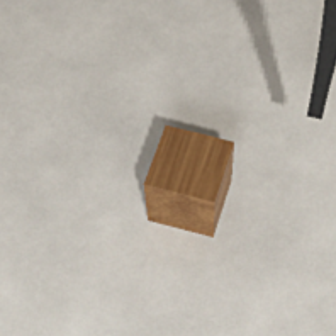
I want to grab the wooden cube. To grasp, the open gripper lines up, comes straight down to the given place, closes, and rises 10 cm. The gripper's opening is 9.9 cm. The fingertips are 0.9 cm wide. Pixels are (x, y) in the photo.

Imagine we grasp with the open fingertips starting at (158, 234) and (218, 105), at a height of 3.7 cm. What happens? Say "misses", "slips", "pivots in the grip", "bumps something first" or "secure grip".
secure grip
